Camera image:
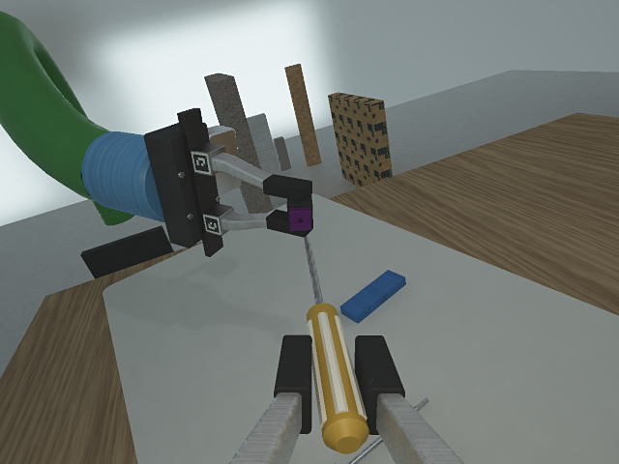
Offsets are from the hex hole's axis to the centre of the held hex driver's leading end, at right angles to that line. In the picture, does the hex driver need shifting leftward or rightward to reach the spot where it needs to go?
It needs shifting leftward.
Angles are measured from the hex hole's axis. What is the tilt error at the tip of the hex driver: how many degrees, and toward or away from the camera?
7° away from the camera
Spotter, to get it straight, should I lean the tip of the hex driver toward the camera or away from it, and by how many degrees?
Toward the camera, 7°
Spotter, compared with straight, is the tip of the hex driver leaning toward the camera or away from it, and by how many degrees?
Away from the camera, 7°
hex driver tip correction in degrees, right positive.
3
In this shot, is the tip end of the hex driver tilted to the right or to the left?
It's tilted to the left.
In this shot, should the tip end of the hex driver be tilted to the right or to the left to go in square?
It should be tilted to the right.
